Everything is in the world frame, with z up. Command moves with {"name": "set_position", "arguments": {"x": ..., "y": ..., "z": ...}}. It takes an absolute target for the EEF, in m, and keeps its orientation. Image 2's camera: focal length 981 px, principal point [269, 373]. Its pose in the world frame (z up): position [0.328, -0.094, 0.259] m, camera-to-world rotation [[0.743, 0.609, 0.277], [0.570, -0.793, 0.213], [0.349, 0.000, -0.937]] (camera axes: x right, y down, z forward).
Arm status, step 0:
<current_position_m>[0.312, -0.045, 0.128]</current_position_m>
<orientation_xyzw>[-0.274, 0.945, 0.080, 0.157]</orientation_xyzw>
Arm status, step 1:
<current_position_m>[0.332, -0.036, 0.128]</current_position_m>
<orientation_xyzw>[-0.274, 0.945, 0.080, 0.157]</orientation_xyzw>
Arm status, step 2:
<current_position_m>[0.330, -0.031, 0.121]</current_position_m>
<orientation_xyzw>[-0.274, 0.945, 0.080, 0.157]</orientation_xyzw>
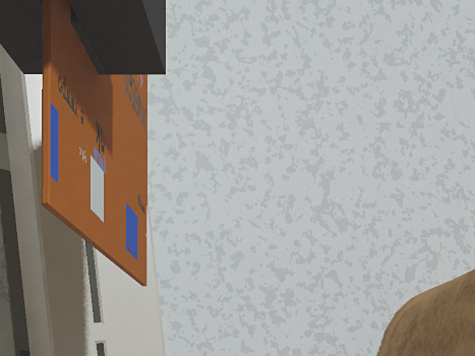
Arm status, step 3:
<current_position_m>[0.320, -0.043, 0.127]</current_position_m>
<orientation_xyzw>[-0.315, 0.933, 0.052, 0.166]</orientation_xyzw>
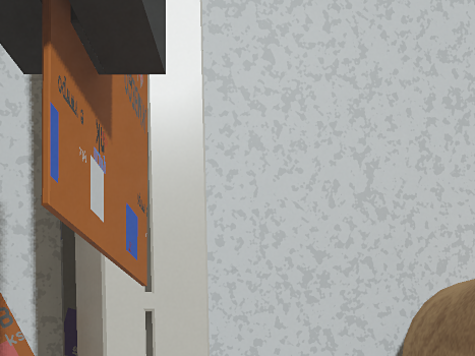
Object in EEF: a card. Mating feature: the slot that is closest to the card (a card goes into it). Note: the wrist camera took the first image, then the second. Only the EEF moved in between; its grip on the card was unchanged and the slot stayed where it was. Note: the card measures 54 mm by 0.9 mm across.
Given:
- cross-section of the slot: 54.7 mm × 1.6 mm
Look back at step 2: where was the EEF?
[0.330, -0.031, 0.121]
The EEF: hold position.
{"name": "set_position", "arguments": {"x": 0.320, "y": -0.043, "z": 0.127}}
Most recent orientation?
[-0.315, 0.933, 0.052, 0.166]
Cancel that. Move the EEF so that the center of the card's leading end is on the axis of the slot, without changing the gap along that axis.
{"name": "set_position", "arguments": {"x": 0.325, "y": -0.036, "z": 0.127}}
